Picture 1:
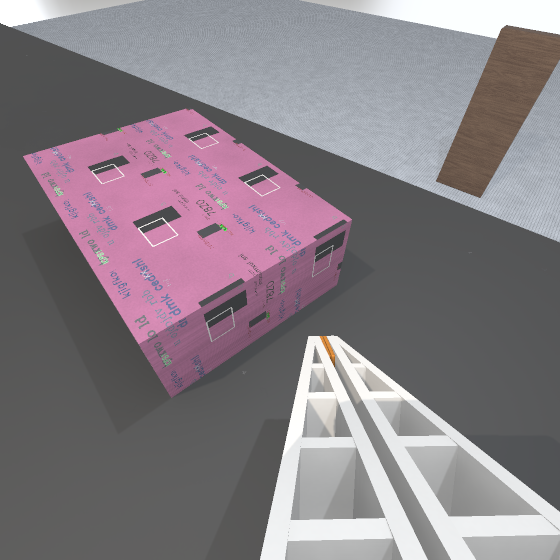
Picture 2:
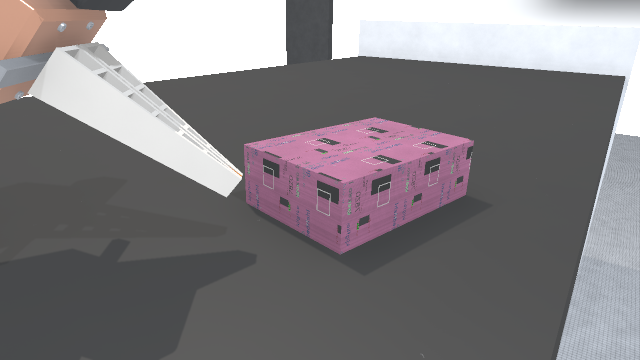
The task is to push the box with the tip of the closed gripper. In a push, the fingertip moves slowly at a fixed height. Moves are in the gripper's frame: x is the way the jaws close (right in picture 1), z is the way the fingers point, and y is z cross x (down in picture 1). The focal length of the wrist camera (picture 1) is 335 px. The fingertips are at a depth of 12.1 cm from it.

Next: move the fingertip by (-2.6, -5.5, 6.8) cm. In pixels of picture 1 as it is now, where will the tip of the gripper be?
(257, 204)

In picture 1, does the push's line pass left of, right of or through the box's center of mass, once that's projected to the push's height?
Right of it

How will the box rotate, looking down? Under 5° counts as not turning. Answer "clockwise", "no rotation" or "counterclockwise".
counterclockwise

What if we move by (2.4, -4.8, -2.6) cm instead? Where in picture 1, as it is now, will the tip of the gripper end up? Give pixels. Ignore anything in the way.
(432, 222)

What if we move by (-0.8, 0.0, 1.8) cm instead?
(296, 338)
